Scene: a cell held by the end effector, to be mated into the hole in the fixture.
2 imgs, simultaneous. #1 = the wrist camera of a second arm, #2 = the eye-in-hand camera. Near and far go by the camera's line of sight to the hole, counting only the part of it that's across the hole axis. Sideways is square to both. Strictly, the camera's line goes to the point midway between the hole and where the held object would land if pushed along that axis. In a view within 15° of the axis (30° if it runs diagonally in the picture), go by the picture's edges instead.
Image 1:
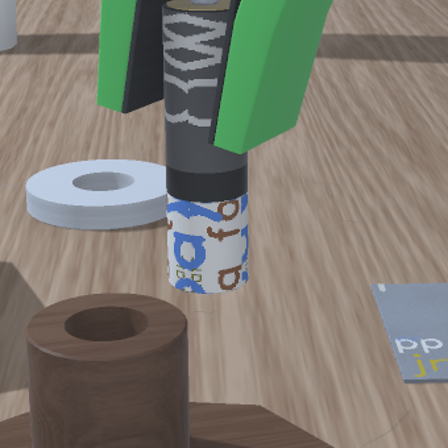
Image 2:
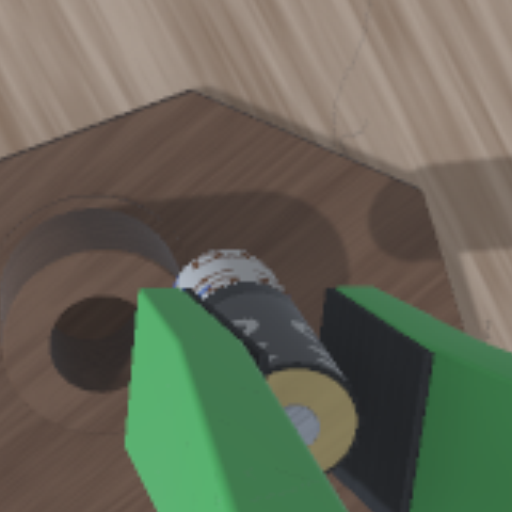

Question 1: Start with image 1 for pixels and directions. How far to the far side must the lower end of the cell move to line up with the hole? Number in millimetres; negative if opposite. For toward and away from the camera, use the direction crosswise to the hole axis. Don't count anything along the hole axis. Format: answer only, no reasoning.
0
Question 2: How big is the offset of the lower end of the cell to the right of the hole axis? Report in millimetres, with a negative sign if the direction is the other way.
+18
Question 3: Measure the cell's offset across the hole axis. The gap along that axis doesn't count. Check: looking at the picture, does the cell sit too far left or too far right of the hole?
Too far right
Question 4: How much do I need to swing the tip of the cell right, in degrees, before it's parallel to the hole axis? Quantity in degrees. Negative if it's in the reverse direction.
0
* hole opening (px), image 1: (106, 323)
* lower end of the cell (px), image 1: (208, 279)
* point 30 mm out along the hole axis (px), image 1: (100, 163)
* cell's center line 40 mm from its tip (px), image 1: (205, 61)
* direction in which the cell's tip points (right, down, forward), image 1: [0.01, 0.96, 0.28]
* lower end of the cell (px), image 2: (224, 297)
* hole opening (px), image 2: (101, 344)
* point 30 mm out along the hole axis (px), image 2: (119, 415)
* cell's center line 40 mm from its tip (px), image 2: (276, 394)
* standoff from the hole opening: 8 mm
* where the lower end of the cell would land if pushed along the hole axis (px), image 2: (216, 283)
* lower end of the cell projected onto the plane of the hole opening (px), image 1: (208, 319)
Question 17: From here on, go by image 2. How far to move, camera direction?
3 mm away from the camera.
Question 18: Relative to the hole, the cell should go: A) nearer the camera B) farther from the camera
B
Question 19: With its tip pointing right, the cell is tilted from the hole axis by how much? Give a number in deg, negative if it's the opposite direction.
0
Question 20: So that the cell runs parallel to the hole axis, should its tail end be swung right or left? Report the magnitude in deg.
0 deg
